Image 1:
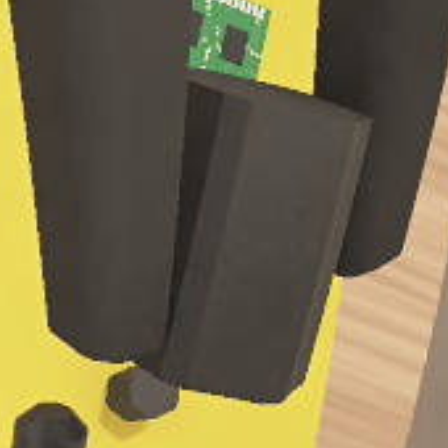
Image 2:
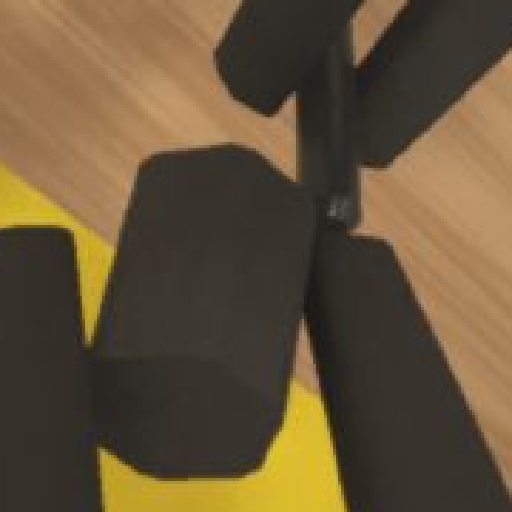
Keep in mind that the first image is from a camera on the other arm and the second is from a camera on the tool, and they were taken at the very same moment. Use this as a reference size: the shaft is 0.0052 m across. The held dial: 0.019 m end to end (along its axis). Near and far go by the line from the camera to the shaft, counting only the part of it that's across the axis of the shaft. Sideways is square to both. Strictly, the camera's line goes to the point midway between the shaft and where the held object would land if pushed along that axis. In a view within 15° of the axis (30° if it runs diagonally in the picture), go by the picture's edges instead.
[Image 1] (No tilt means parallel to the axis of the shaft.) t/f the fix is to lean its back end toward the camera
true
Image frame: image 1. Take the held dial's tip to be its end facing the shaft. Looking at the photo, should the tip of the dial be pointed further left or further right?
It should be pointed further right.
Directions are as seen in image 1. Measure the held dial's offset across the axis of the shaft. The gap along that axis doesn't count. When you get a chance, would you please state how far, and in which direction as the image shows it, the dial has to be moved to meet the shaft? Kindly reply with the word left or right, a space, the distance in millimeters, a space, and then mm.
left 10 mm
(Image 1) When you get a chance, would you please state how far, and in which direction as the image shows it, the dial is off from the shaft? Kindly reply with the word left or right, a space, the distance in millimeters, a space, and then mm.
right 10 mm
